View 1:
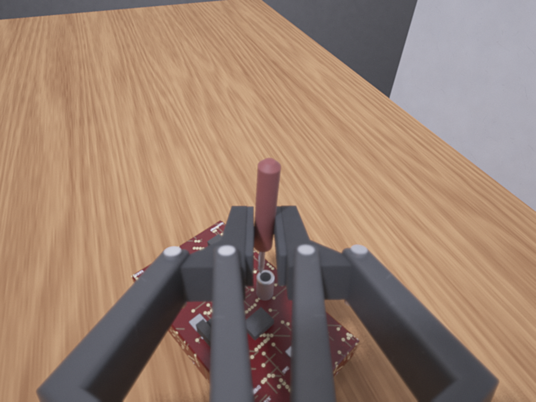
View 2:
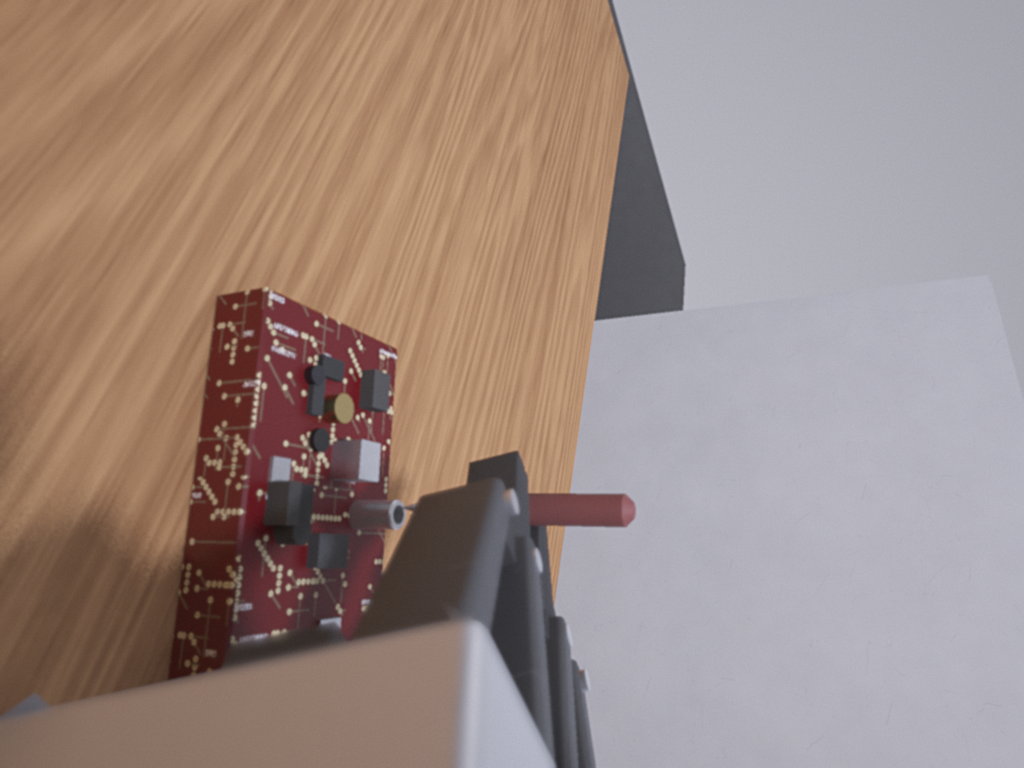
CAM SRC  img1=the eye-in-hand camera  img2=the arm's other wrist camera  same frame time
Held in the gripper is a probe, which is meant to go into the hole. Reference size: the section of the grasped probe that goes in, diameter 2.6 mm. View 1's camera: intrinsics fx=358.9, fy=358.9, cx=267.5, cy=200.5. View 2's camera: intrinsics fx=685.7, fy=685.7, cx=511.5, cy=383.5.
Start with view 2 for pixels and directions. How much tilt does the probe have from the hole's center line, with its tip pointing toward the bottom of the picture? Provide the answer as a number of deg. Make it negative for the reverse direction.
-1

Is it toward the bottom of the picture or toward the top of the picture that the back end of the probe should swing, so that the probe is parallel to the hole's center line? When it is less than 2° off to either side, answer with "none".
none

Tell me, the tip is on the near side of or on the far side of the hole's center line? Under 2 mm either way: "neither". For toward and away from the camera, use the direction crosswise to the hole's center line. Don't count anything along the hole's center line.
neither

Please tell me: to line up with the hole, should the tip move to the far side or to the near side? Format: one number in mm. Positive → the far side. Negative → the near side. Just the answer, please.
1.3

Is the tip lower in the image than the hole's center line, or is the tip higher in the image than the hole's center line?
higher

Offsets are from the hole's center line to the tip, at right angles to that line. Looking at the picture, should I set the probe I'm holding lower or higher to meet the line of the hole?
lower

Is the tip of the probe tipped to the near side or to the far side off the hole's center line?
near side

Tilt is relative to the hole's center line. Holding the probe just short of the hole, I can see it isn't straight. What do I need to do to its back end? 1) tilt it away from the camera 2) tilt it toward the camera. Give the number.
2
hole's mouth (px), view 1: x=265, y=276
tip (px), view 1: x=260, y=273
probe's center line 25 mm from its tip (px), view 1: x=263, y=233
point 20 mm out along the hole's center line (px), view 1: x=266, y=247
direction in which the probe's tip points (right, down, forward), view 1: [-0.06, 0.73, 0.68]
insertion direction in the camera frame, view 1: [-0.03, 0.72, 0.70]
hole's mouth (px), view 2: x=398, y=514
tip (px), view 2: x=402, y=507
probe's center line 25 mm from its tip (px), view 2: x=494, y=508
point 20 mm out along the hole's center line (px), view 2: x=468, y=515
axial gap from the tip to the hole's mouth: 2.1 mm
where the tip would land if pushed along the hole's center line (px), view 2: x=395, y=507
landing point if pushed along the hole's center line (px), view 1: x=260, y=276

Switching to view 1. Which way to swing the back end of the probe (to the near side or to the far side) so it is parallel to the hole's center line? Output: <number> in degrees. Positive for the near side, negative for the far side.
1

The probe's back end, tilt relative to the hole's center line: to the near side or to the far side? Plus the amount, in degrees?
1° to the far side

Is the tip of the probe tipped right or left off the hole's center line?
left

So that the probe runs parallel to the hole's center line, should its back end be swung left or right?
left
